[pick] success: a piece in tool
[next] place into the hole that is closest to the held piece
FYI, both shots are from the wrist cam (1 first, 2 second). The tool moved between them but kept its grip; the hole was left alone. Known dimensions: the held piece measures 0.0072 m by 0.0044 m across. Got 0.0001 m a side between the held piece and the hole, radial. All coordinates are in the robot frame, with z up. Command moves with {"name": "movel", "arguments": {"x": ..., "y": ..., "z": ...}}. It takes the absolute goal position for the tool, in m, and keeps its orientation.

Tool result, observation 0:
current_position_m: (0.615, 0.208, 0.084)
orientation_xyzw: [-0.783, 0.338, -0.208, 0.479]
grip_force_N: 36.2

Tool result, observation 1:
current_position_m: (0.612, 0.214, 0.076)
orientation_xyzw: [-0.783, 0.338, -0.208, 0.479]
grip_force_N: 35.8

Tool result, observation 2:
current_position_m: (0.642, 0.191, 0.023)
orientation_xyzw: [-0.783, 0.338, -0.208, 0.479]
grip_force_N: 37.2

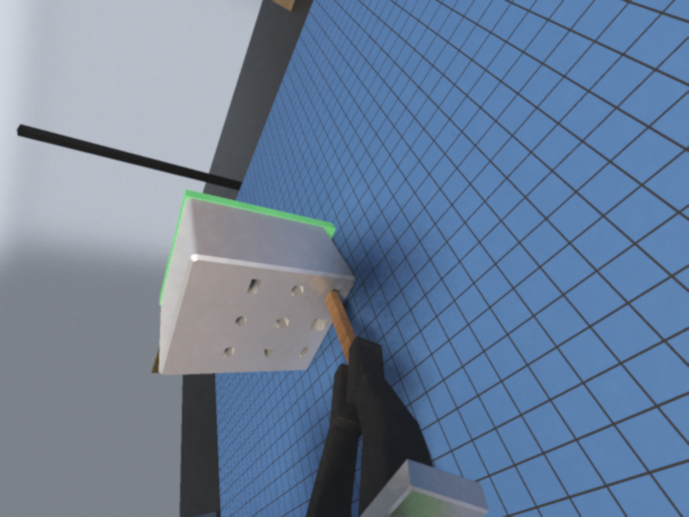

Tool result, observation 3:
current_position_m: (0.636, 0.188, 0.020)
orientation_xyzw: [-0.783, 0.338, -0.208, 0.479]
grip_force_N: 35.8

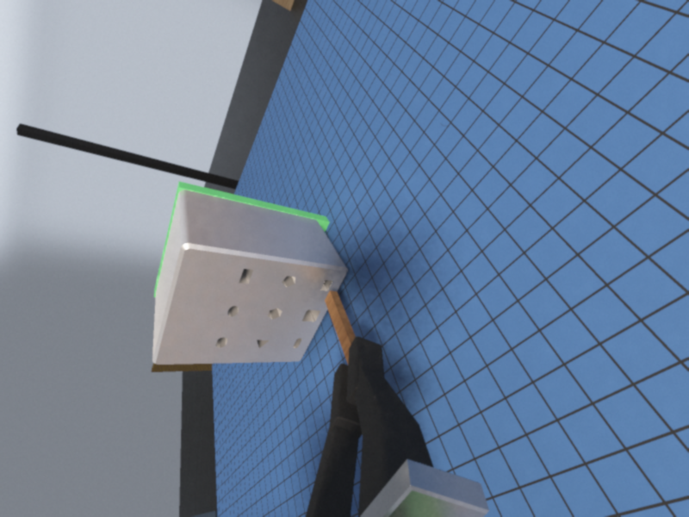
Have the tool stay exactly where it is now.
{"name": "movel", "arguments": {"x": 0.636, "y": 0.188, "z": 0.020}}
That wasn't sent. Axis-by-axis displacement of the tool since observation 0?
(0.021, -0.020, -0.064)
